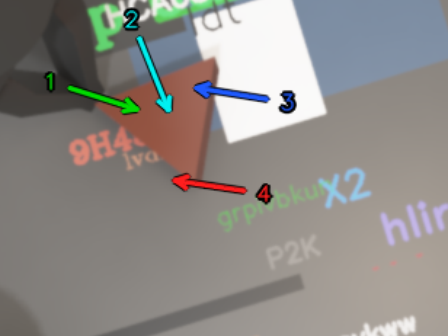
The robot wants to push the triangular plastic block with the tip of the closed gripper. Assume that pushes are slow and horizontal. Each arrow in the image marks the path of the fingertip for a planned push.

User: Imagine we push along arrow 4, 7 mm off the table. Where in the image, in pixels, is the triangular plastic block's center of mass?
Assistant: (172, 119)

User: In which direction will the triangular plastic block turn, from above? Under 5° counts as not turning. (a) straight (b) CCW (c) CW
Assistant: c
